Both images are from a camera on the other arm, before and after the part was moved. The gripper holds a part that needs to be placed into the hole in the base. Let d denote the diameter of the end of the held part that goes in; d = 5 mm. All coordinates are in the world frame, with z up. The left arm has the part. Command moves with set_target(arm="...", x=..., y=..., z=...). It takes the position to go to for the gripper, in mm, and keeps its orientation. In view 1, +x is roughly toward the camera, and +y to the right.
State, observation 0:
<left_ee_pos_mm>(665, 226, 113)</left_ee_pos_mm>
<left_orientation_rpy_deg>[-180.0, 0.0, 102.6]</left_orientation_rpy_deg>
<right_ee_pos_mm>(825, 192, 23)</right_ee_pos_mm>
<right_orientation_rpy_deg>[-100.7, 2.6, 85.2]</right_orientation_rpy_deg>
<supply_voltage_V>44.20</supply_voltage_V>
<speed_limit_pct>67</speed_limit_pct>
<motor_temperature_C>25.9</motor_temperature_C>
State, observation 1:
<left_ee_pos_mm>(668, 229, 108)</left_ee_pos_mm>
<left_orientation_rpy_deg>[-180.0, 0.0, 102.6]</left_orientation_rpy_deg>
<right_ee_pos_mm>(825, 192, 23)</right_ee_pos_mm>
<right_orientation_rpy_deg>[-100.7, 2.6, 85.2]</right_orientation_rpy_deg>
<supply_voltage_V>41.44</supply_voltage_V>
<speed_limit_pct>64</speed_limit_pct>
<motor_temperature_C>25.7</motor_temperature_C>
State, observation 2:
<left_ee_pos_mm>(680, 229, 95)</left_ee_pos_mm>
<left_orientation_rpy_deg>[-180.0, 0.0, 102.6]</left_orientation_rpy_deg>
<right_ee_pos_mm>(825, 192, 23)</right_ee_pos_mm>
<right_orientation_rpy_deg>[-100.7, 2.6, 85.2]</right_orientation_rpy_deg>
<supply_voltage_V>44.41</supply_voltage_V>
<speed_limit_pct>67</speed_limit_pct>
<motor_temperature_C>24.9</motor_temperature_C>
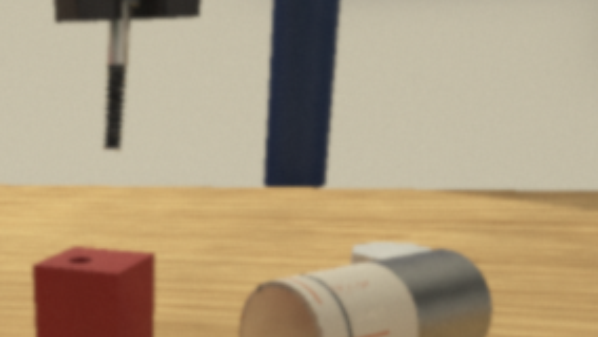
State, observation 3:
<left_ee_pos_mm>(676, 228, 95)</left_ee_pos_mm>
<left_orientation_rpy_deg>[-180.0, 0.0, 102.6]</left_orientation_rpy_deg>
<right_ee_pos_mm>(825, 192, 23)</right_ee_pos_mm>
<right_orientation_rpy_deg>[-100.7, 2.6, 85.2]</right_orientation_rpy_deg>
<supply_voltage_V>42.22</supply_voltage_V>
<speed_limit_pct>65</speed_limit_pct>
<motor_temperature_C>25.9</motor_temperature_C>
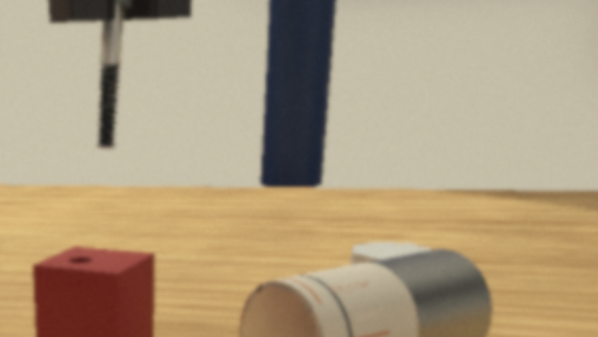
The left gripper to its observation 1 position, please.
set_target(arm="left", x=668, y=229, z=108)
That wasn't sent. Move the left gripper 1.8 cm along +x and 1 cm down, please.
set_target(arm="left", x=694, y=228, z=85)
